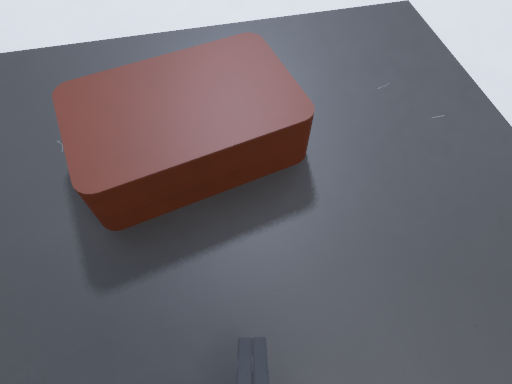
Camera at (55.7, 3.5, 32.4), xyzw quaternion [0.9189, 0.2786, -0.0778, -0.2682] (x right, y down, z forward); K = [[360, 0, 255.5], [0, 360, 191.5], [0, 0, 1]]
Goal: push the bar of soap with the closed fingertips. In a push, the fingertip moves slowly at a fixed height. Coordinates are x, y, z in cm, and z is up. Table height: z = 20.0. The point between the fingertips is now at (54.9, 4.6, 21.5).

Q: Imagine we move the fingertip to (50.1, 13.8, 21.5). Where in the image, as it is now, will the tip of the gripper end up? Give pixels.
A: (280, 97)

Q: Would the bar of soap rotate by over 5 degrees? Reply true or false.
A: true
